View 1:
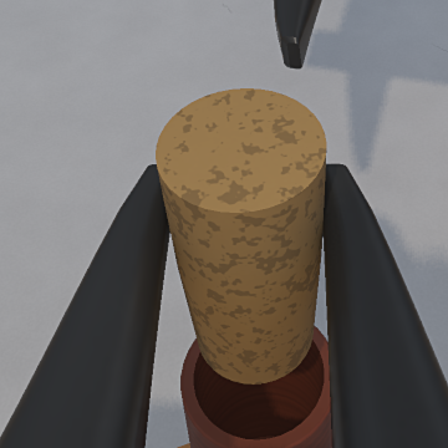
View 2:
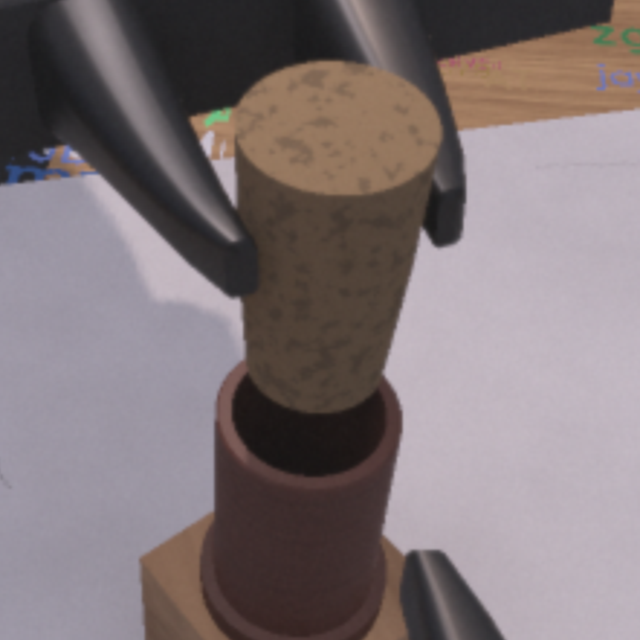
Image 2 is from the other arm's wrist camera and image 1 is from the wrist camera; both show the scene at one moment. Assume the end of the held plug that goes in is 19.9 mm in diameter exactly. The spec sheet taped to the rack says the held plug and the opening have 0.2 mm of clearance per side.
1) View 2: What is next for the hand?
It's lined up and straight, so slide it straight in.
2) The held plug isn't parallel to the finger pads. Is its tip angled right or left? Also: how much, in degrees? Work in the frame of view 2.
Left, 1 deg
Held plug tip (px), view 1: [255, 328]
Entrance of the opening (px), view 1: [258, 373]
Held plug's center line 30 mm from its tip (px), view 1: [244, 187]
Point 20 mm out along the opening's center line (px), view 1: [252, 292]
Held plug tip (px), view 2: [314, 357]
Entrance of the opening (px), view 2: [308, 411]
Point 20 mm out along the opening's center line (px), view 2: [319, 310]
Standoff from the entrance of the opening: 11 mm
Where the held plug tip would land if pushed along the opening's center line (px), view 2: [309, 412]
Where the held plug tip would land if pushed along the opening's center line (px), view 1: [258, 372]
